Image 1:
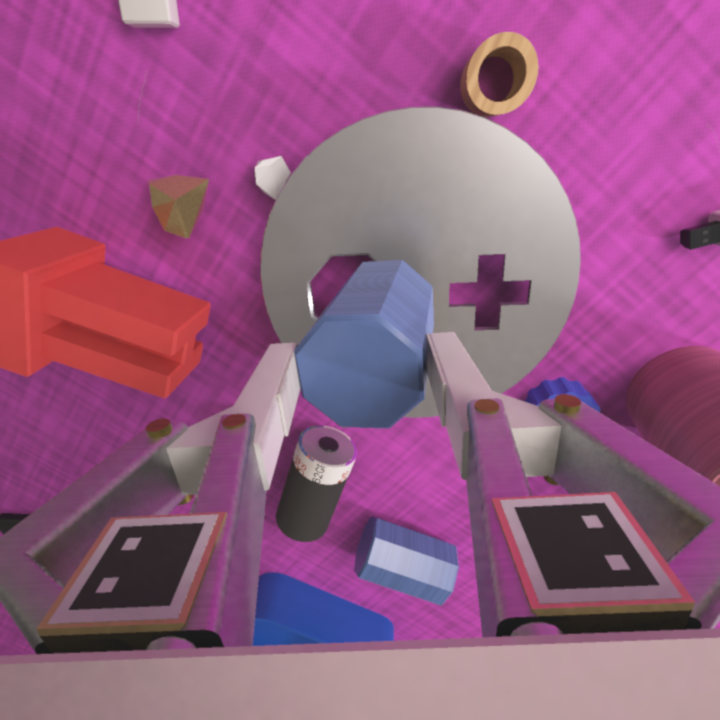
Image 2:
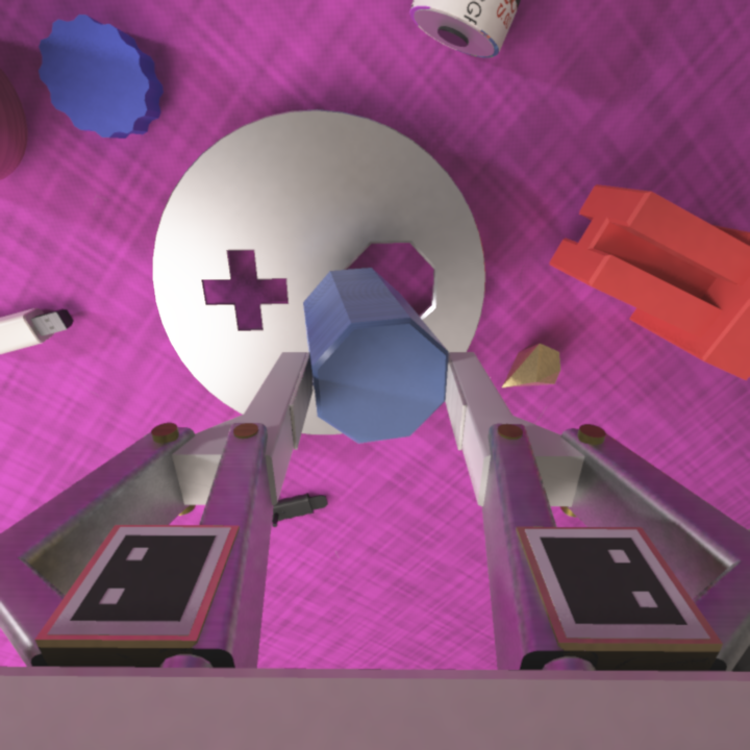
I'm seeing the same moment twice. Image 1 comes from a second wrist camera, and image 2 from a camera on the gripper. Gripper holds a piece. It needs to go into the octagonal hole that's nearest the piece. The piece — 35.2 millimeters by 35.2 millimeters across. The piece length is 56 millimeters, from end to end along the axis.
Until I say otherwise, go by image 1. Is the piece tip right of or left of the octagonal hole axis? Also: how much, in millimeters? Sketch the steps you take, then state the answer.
Tip at (386, 305), octagonal hole at (352, 298)
Gap along the axis ≈ 21.1 mm
Pushed straight in, it lands at (388, 288)
Its miss has a component of 33.2 px right
Scale that way ≈ 2.32 px/mm
Offset = 33.2 / 2.32 = 14.3 mm
Answer: right, 14.3 mm
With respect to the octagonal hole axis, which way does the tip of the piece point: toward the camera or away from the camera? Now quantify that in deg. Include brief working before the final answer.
If it were straight, the piece would be seen about 20° from end-on
It's seen about 22° from end-on
Its tail end leans 22 - 20 = 2° away from the camera, so its tip points toward the camera
Answer: toward, 2 degrees
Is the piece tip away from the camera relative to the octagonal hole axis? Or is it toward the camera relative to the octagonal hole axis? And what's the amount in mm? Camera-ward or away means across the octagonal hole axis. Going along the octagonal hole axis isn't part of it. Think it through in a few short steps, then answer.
Image 1: tip at (386, 305), octagonal hole at (352, 298)
Image 2: tip at (353, 316), octagonal hole at (390, 289)
Let g be the gap along the axis, d the offset away from image 1's camera, and s the offset to the right in image 1
s ≈ 14.3 mm
In image 1 it looks -1.8 mm out along the axis: 0.35 g + 0.93 d - 0.1 s = -1.8
In image 2 it looks 3.5 mm out along the axis: 0.3 g - 0.73 d - 0.61 s = 3.5
Solving: g = 20.8 mm, d = -8.2 mm
Answer: toward, 8.2 mm
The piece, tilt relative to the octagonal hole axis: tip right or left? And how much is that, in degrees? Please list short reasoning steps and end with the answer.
Tip at (386, 305)
50 mm back along its center line: (361, 367)
If it were straight, that would be at (378, 367)
The difference has a component of 16.7 px left
At about 3.56 px/mm, that's 16.7 / 3.56 = 4.7 mm
Its tail end leans asin(4.7 / 50) = 5° that way, so its tip points right
Answer: right, 5 degrees
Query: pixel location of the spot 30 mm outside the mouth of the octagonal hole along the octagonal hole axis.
(343, 324)
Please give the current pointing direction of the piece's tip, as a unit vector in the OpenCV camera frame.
[0.20, -0.46, 0.87]
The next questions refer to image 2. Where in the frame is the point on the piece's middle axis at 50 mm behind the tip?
(379, 376)
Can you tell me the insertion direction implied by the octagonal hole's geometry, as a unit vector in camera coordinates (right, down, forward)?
[-0.09, -0.45, 0.89]
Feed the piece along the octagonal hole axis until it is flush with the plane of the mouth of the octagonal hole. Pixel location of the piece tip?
(351, 299)
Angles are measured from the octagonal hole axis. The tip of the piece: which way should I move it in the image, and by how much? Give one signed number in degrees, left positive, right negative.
-6°
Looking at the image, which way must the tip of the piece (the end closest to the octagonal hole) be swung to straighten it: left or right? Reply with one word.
right
